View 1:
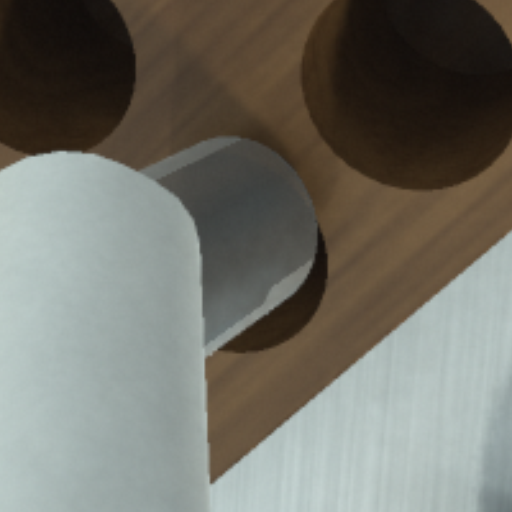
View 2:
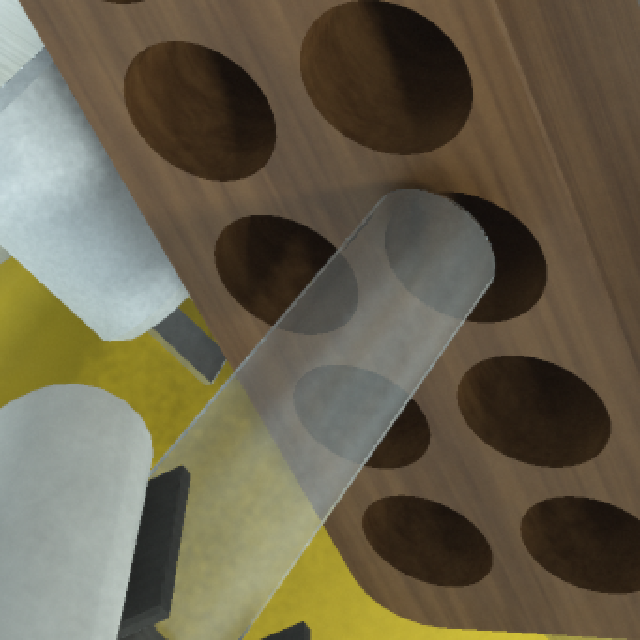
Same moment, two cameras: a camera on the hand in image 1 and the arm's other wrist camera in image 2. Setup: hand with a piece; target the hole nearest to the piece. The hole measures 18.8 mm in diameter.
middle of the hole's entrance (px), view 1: (224, 253)
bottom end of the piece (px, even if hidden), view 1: (240, 221)
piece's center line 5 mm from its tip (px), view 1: (216, 235)
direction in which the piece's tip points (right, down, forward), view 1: [0.43, -0.03, 0.90]
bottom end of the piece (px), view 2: (436, 239)
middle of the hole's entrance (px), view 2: (464, 259)
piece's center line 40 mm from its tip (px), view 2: (224, 515)
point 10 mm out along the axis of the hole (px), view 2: (437, 320)
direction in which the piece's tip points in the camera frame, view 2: [0.50, -0.56, 0.65]
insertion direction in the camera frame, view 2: [0.34, -0.57, 0.75]
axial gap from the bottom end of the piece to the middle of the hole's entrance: 1.5 mm
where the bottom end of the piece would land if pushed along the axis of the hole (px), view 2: (440, 230)
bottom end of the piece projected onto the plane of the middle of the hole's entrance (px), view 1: (245, 214)
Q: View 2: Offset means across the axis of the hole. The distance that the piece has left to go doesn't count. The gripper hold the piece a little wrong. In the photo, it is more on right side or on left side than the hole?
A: Left side
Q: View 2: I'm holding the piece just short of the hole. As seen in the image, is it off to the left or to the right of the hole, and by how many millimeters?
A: To the left, 3.7 mm
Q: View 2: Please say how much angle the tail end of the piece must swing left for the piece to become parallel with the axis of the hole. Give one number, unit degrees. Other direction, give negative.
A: -9
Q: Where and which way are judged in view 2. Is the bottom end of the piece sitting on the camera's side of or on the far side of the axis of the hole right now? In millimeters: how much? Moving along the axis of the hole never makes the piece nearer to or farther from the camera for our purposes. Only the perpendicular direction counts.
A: camera's side, 2.5 mm
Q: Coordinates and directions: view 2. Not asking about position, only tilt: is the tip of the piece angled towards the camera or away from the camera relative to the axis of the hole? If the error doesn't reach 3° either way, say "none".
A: towards
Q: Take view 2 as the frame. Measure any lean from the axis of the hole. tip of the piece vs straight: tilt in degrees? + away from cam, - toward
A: -6°
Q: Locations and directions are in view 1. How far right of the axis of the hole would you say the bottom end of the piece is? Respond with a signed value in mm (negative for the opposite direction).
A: +1.9
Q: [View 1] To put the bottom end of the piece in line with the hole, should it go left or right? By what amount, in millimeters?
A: left, 1.9 mm
